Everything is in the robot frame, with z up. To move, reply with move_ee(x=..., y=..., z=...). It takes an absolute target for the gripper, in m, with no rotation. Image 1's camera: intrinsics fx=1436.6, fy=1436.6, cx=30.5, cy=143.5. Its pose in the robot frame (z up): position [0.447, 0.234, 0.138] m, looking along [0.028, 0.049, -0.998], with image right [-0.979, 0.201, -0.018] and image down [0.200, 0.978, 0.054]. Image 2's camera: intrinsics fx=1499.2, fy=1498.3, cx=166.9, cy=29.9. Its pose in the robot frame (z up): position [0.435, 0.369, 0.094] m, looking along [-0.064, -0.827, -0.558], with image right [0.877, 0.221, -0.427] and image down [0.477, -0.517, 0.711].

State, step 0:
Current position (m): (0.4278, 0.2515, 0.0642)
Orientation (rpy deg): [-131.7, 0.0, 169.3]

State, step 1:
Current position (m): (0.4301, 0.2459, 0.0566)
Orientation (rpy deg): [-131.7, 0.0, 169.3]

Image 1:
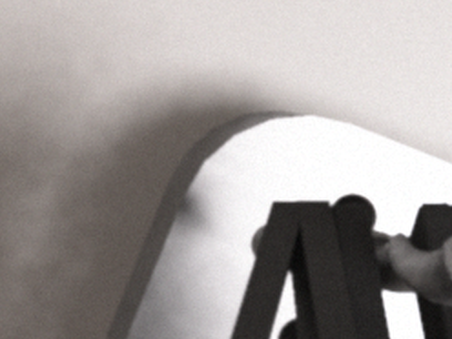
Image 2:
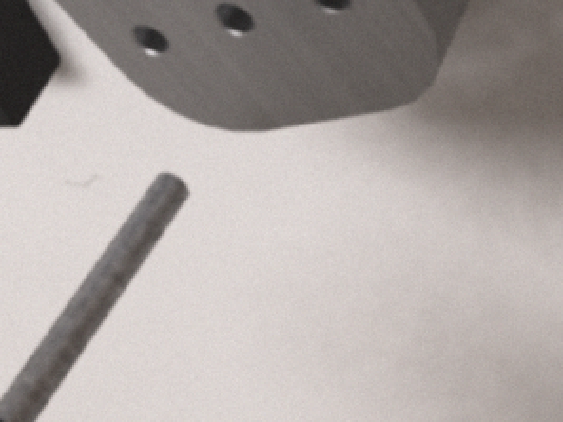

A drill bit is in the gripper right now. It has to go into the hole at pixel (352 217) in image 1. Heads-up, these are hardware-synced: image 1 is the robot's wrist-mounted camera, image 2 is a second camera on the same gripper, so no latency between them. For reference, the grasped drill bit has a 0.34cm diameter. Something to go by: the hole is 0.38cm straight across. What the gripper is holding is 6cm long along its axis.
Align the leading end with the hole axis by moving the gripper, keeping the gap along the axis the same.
move_ee(x=0.4216, y=0.2467, z=0.0566)
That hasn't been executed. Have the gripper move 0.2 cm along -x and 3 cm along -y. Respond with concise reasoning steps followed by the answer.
Now at (0.4301, 0.2459, 0.0566)
Move by (-0.0020, -0.0300, 0.0000)
x: 0.4301 - 0.0020 = 0.4281
y: 0.2459 - 0.0300 = 0.2159
z: 0.0566 + 0.0000 = 0.0566
Final answer: move_ee(x=0.4281, y=0.2159, z=0.0566)
